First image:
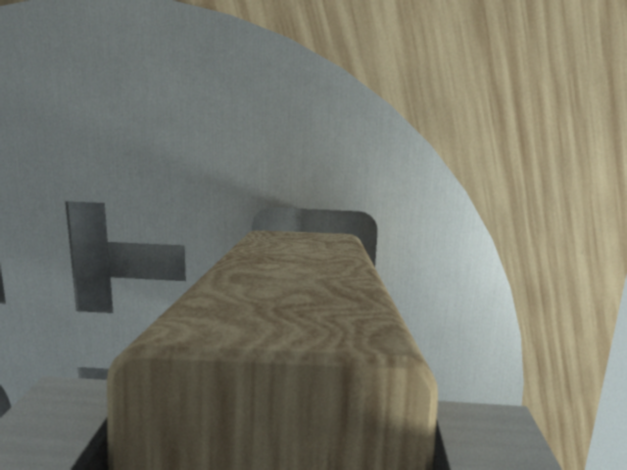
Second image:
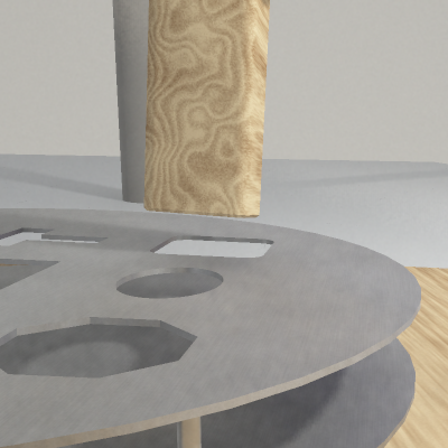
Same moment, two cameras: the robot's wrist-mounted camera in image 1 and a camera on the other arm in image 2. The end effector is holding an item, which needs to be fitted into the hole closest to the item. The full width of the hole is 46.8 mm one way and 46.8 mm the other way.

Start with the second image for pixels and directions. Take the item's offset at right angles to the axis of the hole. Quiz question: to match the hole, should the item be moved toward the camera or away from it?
Away from it

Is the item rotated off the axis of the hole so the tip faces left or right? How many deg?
3 degrees left

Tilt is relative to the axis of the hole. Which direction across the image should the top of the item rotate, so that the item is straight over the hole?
Left

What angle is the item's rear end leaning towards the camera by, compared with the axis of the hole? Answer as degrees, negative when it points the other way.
-7

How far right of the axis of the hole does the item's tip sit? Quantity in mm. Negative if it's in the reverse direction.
-4

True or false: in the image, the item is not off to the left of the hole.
False

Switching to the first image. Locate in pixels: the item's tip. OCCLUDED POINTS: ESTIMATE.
(300, 289)

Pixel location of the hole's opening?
(313, 269)

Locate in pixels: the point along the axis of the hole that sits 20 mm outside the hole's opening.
(310, 288)

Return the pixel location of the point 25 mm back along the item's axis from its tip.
(297, 310)

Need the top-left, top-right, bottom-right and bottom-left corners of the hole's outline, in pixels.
(251, 206), (379, 211), (370, 329), (251, 322)

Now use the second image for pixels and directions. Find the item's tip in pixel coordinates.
(204, 214)

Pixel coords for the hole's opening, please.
(215, 245)

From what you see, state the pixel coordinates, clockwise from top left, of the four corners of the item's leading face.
(144, 210), (171, 210), (257, 217), (242, 218)

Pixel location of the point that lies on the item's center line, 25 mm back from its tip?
(207, 154)

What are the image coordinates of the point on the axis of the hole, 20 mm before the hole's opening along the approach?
(214, 199)

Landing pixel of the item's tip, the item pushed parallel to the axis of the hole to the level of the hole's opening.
(205, 246)

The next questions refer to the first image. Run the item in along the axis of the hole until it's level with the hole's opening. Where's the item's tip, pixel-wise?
(303, 276)
